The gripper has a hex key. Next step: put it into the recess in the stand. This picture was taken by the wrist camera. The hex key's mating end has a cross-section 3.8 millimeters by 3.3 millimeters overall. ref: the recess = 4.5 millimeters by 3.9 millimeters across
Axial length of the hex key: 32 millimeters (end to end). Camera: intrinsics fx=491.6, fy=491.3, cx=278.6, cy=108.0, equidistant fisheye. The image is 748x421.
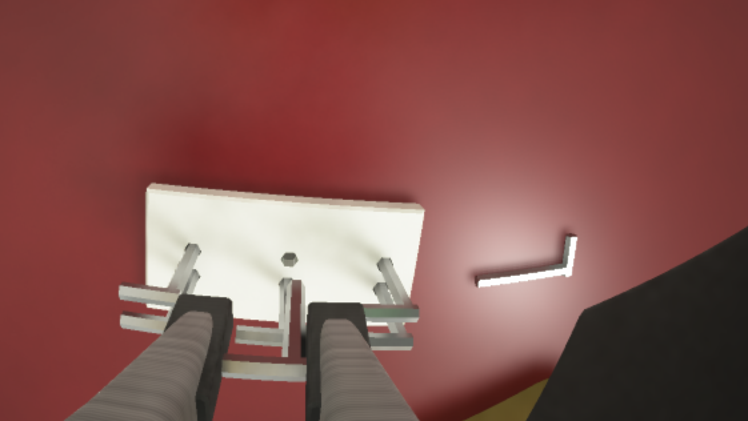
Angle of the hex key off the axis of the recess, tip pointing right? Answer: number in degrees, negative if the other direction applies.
2
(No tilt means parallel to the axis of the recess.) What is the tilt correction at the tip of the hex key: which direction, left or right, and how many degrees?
Left, 2°
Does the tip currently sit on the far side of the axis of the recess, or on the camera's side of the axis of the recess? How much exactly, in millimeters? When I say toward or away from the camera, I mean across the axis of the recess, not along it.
camera's side, 3.1 mm
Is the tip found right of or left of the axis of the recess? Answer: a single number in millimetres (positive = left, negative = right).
-1.3
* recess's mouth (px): x=289, y=259
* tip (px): x=296, y=286
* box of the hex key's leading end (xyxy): [287, 279, 304, 293]
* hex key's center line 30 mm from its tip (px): x=293, y=369
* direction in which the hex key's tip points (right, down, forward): [0.05, -0.08, 1.00]
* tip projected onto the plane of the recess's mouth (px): x=294, y=248
